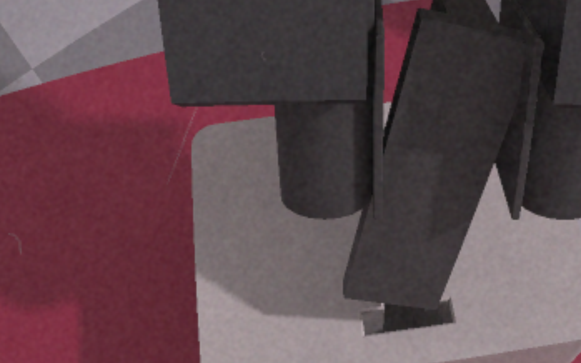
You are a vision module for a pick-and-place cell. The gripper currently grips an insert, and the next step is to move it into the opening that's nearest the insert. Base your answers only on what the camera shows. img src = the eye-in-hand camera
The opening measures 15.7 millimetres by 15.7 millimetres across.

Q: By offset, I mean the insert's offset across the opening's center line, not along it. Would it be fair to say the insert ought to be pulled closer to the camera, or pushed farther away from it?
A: pushed
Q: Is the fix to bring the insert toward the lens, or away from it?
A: Away from the lens, 0.8 mm.
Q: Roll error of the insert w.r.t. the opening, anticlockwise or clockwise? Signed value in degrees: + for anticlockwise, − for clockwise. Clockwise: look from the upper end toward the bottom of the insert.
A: -8.2
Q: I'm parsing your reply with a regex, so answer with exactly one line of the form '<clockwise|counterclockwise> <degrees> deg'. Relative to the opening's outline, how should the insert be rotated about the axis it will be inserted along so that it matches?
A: counterclockwise 8.2 deg
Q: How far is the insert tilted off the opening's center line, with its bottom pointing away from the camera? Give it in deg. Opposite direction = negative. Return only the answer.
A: -25.4
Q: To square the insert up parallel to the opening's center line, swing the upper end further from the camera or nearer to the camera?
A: nearer
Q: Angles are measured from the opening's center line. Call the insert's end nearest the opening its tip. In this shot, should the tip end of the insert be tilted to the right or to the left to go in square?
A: It should be tilted to the right.
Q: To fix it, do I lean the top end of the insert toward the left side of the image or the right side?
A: Left side
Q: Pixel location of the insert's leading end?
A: [386, 273]
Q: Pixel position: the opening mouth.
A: [402, 287]
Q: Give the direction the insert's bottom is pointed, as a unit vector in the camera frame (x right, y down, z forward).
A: [-0.21, 0.75, 0.62]
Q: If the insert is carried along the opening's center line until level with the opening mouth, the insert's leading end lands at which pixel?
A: [385, 289]
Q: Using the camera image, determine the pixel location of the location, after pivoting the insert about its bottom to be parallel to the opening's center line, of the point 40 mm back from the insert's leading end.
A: [397, 135]
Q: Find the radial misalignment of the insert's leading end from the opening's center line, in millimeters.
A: 3.0 mm
